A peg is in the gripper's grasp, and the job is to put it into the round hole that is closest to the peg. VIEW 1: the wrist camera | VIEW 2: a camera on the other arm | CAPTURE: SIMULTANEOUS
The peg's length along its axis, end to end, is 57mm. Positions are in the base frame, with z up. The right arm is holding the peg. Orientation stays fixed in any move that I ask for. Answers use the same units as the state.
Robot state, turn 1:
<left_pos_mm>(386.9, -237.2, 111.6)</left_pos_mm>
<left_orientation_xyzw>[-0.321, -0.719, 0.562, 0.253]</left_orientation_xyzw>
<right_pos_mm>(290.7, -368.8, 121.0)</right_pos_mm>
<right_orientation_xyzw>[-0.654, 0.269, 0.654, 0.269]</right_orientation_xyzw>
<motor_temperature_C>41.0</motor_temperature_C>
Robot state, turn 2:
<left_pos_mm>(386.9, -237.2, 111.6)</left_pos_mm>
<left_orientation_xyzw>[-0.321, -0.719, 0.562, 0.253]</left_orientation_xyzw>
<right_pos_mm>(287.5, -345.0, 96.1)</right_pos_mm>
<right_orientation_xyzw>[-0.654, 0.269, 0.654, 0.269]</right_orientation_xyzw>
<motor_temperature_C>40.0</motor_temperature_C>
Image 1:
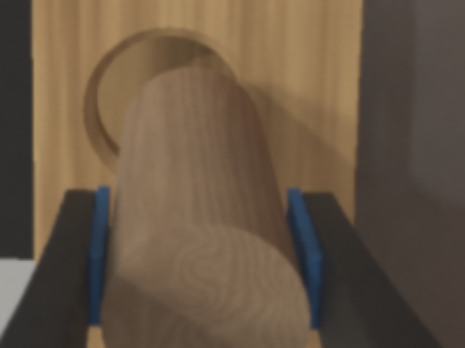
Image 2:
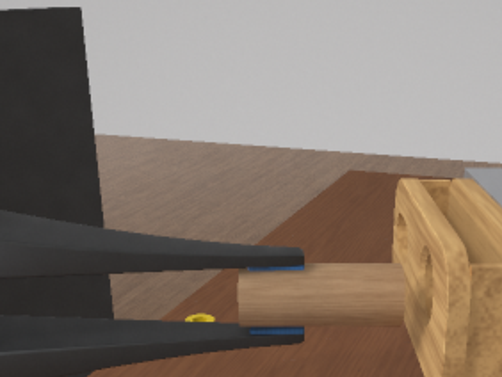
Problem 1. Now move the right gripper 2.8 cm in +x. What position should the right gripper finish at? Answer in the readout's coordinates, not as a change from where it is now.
(315.5, -345.0, 96.1)

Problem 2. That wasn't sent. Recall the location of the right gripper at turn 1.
(290.7, -368.8, 121.0)
